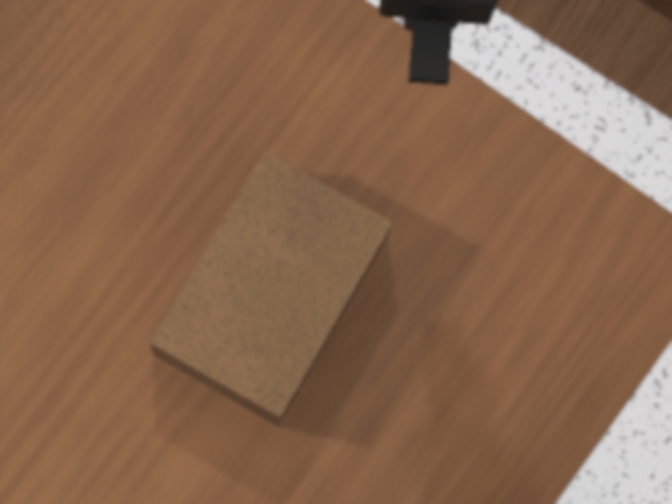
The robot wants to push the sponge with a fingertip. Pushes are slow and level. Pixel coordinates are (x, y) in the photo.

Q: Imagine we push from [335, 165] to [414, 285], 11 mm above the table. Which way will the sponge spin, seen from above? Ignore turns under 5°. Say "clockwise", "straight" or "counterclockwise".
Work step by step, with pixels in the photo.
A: In the photo, it goes mostly down.
The center of mass is at [271, 289].
The push's line passes right of the center of mass.
Pushing down, right of the center of mass, turns it clockwise.
Answer: clockwise
